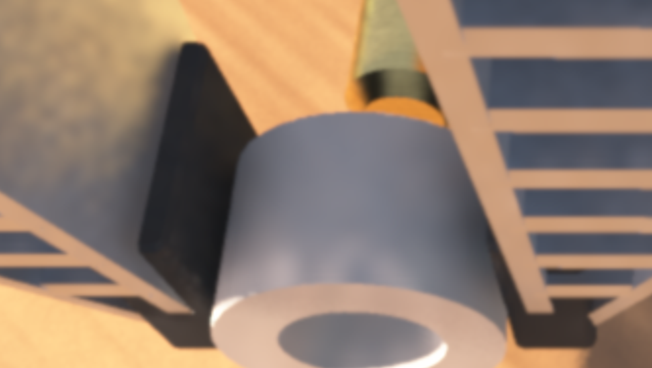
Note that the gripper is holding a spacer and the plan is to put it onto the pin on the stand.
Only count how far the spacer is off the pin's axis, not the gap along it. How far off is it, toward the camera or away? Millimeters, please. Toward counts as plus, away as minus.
+5 mm

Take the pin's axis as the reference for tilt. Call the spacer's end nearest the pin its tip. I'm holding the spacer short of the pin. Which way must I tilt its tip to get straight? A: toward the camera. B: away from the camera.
B

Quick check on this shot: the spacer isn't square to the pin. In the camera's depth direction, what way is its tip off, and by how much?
Toward the camera, 2.3°

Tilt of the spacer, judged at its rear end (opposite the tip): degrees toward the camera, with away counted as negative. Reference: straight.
-2.3°

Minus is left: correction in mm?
2 mm

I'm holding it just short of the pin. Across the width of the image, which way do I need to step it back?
To the right.

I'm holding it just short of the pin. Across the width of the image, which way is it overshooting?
To the left.

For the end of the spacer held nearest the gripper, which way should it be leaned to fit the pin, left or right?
left
